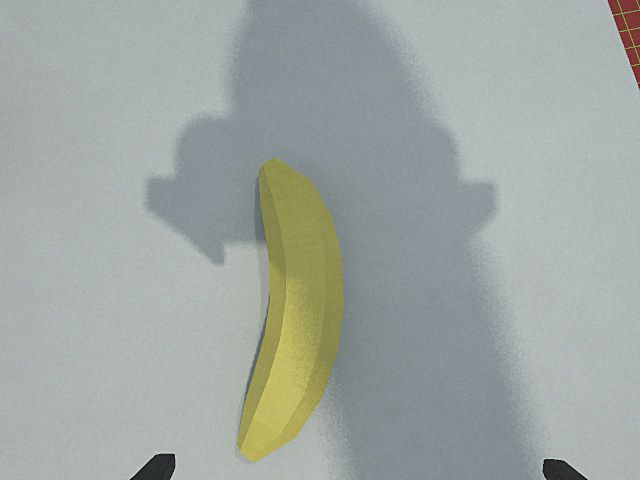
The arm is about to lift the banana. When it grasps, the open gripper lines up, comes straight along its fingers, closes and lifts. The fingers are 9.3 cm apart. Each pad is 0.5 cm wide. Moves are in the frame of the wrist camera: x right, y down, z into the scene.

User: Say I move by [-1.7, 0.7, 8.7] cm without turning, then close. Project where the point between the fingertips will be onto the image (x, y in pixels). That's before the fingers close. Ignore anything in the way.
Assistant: [302, 387]

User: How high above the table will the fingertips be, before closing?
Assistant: 0.9 cm

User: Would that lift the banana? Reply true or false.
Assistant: true

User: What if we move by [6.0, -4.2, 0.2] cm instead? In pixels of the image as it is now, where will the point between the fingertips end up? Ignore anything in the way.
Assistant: [592, 295]

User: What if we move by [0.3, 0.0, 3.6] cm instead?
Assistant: [358, 413]
